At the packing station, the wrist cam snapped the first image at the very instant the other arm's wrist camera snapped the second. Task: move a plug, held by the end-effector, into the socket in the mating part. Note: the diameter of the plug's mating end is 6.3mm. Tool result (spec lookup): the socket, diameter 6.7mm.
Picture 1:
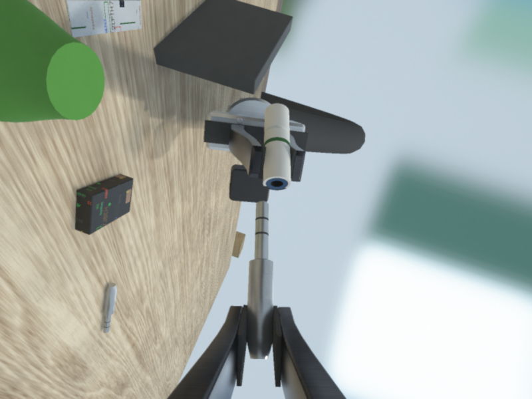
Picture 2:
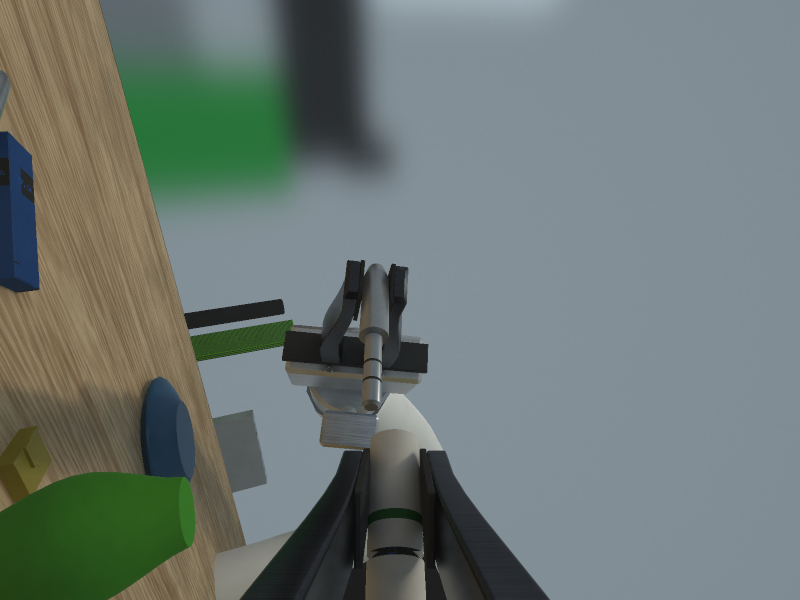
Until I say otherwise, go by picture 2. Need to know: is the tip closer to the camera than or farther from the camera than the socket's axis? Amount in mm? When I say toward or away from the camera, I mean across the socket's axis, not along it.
1 mm closer
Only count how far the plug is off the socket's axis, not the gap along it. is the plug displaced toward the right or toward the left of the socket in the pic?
toward the left
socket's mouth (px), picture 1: (276, 183)
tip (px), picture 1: (262, 202)
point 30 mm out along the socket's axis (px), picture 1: (277, 239)
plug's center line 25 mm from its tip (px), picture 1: (261, 251)
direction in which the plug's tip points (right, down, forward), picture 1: [0.02, -0.90, 0.44]
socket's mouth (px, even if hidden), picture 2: (394, 441)
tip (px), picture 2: (371, 407)
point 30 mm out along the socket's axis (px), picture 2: (393, 362)
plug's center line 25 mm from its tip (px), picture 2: (373, 347)
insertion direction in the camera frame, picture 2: [0.01, 0.70, -0.71]
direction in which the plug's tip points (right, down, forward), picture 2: [0.01, 0.70, -0.71]
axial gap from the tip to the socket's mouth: 11 mm
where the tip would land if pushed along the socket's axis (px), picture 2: (370, 440)
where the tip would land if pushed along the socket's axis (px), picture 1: (262, 183)
